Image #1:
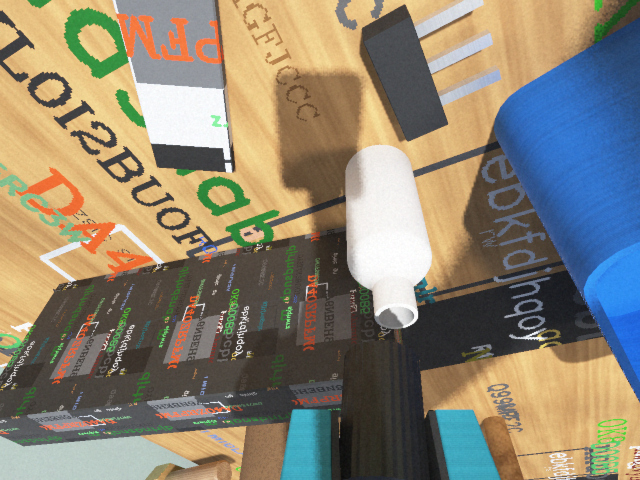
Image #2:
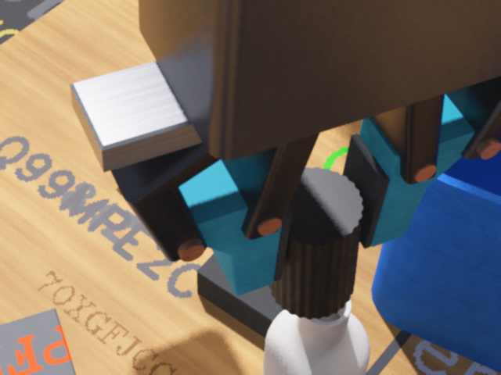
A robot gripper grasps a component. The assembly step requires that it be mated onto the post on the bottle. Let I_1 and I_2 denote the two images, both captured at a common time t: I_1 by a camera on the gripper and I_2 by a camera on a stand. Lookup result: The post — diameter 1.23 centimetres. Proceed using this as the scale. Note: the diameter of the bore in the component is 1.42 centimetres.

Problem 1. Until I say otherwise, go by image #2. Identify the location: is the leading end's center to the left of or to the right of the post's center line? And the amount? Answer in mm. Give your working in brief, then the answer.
Leading end at [311, 281], post at [325, 303]
Gap along the axis ≈ 13.6 mm
Pushed straight on, it lands at [306, 312]
Its miss has a component of 17.5 px to the left
Scale that way ≈ 4.24 px/mm
Offset = 17.5 / 4.24 = 4.1 mm
So: Left, 4.1 mm
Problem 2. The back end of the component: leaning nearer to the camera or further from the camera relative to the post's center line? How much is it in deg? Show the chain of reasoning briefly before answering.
If it were straight, the component would be seen about 33° from end-on
It's seen about 31° from end-on
Its back end leans 33 - 31 = 2° nearer to the camera, so its leading end points further from the camera
So: Nearer, 2°
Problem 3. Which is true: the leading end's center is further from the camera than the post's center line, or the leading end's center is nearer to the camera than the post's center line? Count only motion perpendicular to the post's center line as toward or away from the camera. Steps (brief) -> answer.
Image #2: leading end at [311, 281], post at [325, 303]
Image #1: leading end at [381, 360], post at [396, 317]
Let g be the gap along the axis, d the offset away from image #2's camera, and s the offset to the right in image #2
s ≈ -4.1 mm
In image #2 it looks 4.2 mm out along the axis: 0.52 g + 0.85 d + 0.01 s = 4.2
In image #1 it looks 10.7 mm out along the axis: 0.82 g - 0.38 d + 0.42 s = 10.7
Solving: g = 13.6 mm, d = -3.3 mm
So: Nearer
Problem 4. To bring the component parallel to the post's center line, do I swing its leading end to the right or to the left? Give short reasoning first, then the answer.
Leading end at [311, 281]
20 mm back along its center line: [313, 232]
If it were straight, that would be at [319, 230]
The difference has a component of 5.7 px to the left
At about 4.82 px/mm, that's 5.7 / 4.82 = 1.2 mm
Its back end leans asin(1.2 / 20) = 3° that way, so its leading end points to the right
So: Left
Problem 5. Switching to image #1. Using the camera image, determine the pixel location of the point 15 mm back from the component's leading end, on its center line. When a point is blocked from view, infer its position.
[382, 419]
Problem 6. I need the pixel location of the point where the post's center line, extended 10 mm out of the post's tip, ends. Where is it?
[400, 348]
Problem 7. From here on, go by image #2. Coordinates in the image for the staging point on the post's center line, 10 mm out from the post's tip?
[330, 281]
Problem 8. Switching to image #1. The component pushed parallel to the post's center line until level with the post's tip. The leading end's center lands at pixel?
[377, 317]
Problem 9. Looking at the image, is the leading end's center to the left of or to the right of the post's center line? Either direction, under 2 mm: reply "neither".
Left
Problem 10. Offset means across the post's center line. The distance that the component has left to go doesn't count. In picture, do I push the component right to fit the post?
Yes
